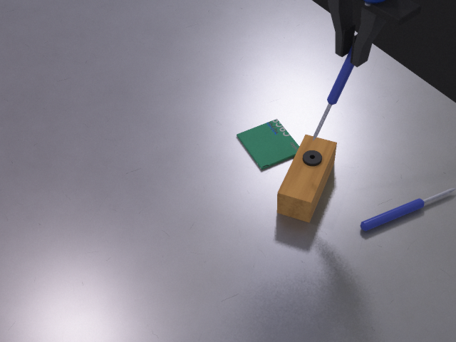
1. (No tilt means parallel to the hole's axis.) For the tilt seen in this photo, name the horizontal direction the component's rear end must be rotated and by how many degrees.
Left, 19.2°
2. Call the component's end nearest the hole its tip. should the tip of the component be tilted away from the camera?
yes
